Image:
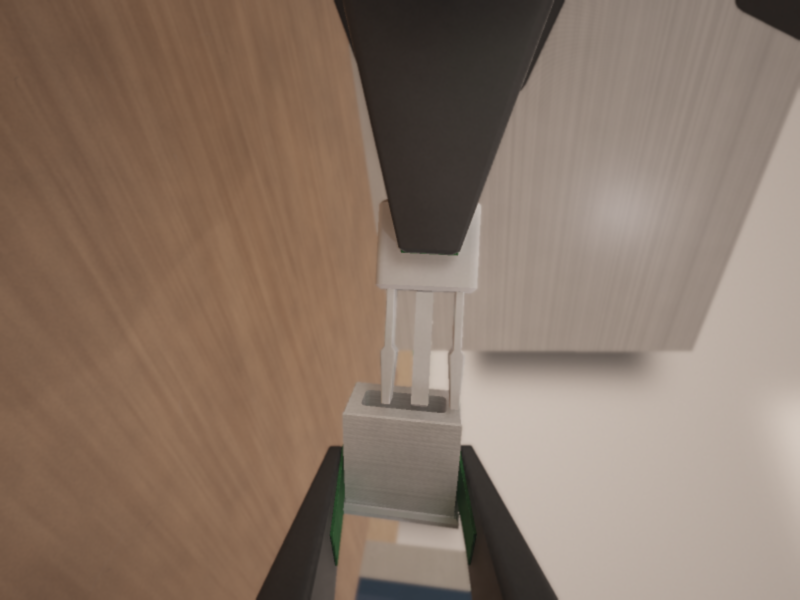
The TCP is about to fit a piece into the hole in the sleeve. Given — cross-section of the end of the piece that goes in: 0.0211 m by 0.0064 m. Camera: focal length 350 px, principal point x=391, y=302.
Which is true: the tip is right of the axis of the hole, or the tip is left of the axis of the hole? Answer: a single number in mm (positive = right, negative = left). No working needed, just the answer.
4.1
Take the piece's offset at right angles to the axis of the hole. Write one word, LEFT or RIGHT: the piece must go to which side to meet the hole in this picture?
LEFT
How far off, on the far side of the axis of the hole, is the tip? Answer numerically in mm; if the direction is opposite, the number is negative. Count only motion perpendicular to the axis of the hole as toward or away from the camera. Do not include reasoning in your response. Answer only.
-2.9
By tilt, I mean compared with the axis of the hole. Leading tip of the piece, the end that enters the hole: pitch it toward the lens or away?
Away
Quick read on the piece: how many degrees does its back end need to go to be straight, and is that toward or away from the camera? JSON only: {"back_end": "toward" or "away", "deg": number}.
{"back_end": "toward", "deg": 20}
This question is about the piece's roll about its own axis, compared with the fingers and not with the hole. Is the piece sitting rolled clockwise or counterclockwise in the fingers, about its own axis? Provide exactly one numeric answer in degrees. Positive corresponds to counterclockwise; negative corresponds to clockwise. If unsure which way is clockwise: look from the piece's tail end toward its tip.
0
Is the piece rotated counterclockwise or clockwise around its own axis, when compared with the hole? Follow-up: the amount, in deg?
0°
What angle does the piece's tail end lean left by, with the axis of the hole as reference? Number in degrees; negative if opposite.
0
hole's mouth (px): x=404, y=400
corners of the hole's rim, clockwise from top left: x=366, y=389, x=446, y=396, x=446, y=413, x=360, y=405
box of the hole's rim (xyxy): [360, 389, 446, 413]
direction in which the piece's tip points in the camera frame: [-0.05, 1.00, -0.01]
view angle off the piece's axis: 75°
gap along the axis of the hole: 1.7 mm
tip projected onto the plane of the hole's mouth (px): x=419, y=408
